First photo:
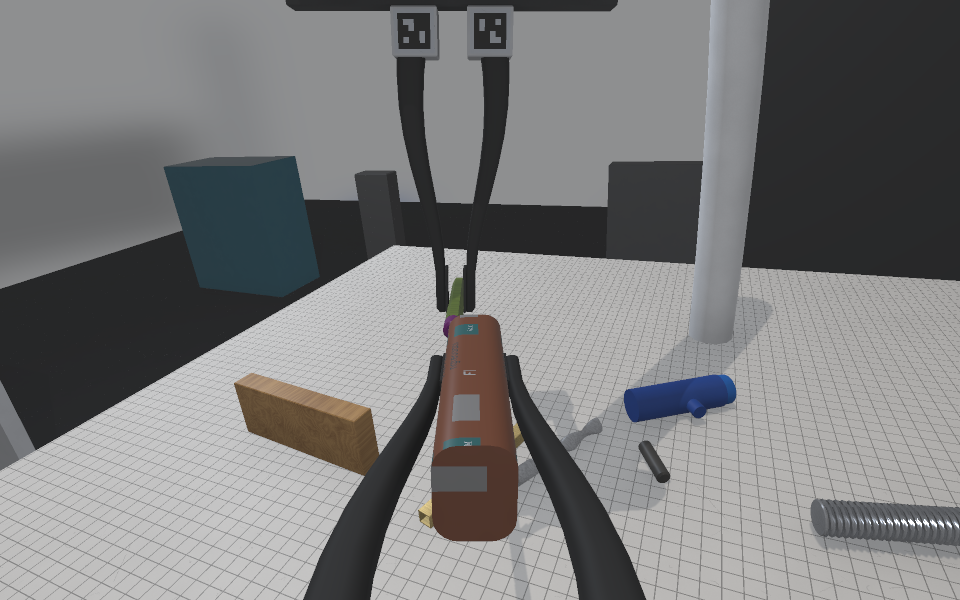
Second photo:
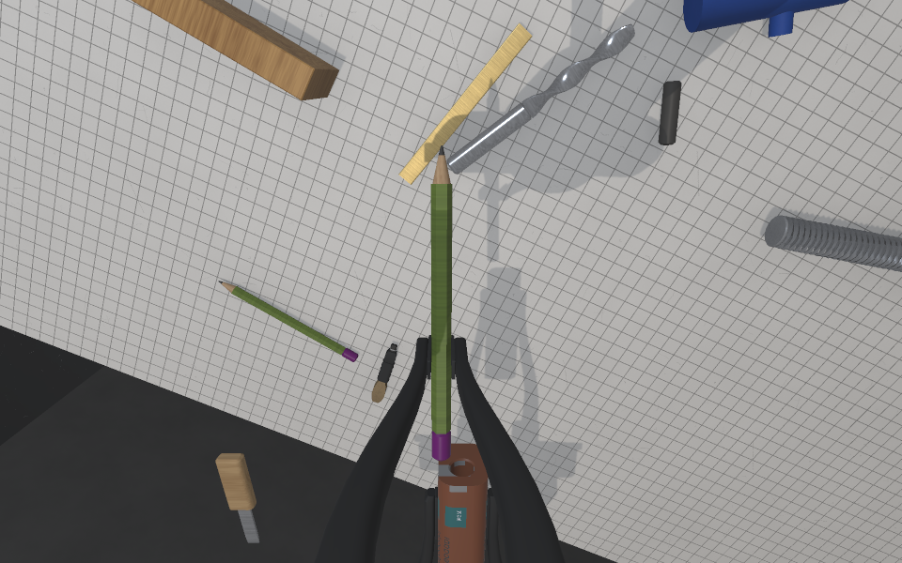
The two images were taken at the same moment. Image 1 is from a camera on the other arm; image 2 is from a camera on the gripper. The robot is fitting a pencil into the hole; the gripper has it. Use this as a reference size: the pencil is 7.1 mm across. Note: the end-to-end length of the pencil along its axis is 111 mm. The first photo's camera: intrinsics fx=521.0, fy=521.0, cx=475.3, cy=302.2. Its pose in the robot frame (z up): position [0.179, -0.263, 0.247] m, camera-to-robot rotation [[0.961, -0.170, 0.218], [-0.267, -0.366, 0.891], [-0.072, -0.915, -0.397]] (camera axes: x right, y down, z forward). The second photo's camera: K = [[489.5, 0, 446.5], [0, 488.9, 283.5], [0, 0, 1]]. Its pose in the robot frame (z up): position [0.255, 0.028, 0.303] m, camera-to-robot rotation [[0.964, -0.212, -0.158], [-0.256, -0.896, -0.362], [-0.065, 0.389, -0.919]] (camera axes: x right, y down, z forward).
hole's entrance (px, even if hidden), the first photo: x=474, y=340
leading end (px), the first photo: x=452, y=331
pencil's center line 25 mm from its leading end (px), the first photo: x=454, y=314
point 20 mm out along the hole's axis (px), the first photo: x=474, y=321
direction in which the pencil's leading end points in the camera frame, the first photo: [0.01, 0.21, -0.98]
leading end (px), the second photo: x=441, y=457
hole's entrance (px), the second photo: x=462, y=467
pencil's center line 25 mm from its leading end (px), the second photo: x=441, y=394
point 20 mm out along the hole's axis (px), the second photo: x=463, y=421
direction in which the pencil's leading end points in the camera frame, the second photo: [0.00, 0.98, 0.21]
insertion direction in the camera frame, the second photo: [-0.01, 0.95, 0.31]
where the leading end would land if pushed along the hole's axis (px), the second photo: x=441, y=469
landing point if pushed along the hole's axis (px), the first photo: x=451, y=336
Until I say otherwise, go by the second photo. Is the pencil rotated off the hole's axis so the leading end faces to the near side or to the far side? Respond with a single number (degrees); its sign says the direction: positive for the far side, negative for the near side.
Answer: -6
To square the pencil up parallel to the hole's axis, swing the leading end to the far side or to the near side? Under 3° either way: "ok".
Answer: far side
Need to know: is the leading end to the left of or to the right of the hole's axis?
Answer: left
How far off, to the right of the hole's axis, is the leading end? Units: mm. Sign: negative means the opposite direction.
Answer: -7.9
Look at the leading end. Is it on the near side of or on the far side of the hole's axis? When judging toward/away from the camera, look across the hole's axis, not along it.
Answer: near side
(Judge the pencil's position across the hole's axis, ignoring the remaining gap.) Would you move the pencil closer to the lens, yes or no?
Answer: No
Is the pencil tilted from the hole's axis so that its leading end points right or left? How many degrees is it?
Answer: 0°
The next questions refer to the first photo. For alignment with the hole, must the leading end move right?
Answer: yes
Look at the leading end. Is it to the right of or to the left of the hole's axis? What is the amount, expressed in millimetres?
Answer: left, 8.0 mm
